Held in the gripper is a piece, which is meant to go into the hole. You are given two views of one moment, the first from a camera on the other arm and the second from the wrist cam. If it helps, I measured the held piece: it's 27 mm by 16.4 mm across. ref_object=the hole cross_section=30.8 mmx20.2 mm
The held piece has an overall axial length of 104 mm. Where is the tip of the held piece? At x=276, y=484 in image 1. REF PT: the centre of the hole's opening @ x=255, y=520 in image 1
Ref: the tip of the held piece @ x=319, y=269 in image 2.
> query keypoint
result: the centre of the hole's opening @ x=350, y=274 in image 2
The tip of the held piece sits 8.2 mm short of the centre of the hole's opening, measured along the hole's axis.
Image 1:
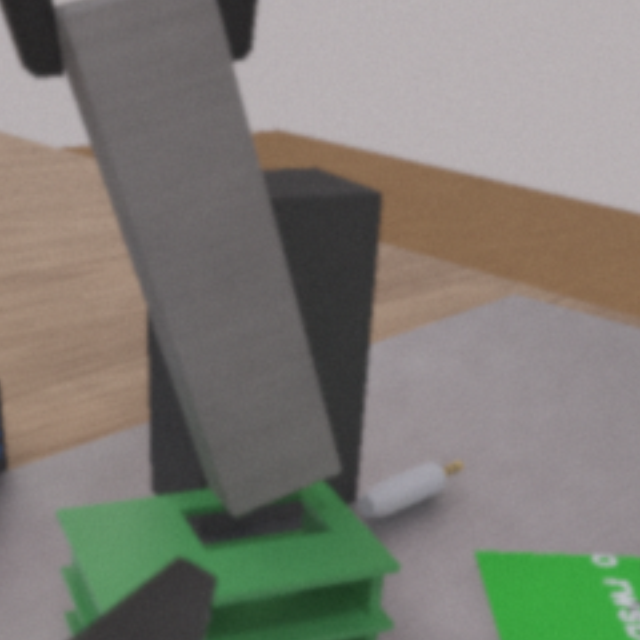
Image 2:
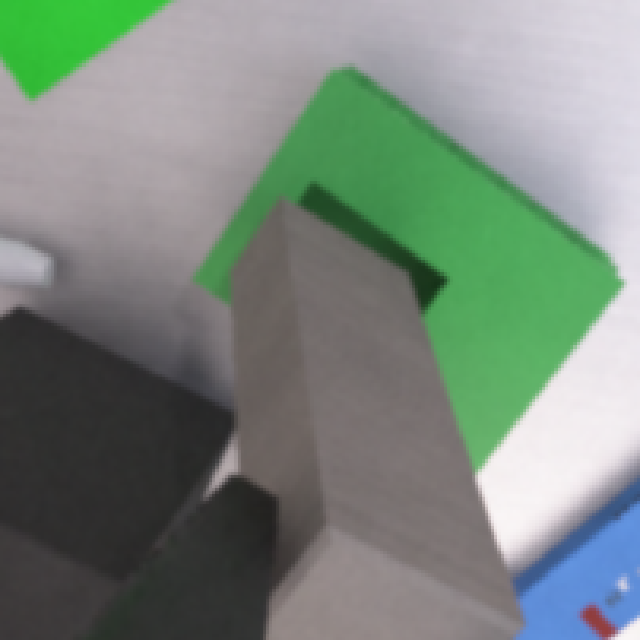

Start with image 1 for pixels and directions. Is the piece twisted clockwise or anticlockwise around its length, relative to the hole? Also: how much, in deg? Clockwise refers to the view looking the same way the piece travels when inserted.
0 degrees
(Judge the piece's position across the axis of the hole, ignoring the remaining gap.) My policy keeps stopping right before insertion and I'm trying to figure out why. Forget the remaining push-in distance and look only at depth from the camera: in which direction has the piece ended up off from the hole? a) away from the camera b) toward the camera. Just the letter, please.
a
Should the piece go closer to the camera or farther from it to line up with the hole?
Closer
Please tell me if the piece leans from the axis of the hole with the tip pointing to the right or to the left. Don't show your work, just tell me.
right
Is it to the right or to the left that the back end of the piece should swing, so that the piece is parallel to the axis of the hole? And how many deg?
right, 17 degrees
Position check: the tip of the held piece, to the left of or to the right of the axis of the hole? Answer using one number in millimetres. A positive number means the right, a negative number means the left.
4.5
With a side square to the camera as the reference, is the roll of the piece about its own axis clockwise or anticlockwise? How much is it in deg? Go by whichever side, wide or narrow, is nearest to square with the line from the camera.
anticlockwise, 14 degrees
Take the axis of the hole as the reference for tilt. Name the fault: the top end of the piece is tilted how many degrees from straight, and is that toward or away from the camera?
3 degrees toward the camera
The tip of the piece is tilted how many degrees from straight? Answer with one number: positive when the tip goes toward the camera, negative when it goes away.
-3°
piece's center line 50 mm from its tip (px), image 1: x=212, y=278
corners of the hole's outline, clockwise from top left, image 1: x=178, y=510, x=300, y=493, x=333, y=531, x=205, y=551
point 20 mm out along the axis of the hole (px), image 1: x=258, y=441
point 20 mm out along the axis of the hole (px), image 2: x=337, y=294
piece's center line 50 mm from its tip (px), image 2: x=344, y=401
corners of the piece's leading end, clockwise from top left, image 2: x=282, y=202, x=397, y=272, x=354, y=332, x=239, y=265
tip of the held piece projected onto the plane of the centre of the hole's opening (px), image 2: x=325, y=261
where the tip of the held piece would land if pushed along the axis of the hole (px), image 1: x=275, y=516
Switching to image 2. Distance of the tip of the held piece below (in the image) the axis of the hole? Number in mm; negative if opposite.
-2.3
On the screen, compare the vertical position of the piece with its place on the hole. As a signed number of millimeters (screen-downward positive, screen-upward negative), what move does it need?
+2.3 mm
